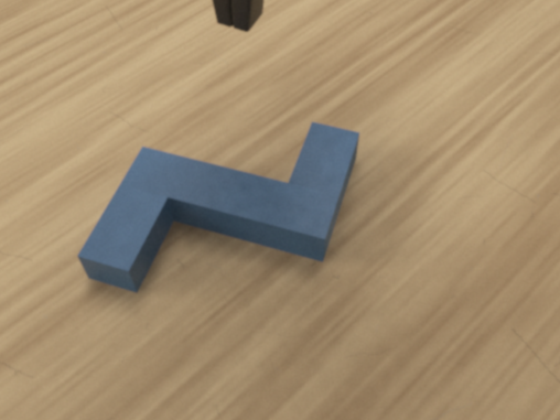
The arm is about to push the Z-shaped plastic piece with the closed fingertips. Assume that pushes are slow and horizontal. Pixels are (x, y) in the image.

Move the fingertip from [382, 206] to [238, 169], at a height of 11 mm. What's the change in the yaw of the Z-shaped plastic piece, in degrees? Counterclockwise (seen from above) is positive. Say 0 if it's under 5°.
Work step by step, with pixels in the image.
In the image, it goes mostly left.
The center of mass is at [229, 202].
The push's line passes above the center of mass.
Pushing left, above the center of mass, turns it counterclockwise.
Answer: 16
